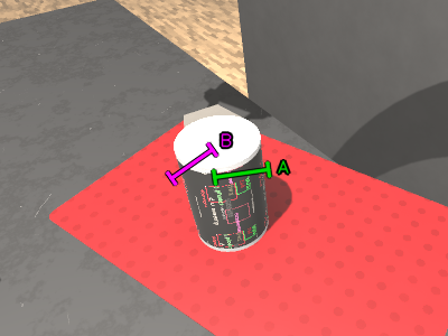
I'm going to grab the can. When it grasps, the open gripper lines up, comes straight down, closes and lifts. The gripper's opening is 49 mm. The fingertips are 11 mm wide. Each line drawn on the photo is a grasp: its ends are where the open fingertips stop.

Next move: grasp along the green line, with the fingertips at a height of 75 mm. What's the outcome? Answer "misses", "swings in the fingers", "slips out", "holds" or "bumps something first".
bumps something first
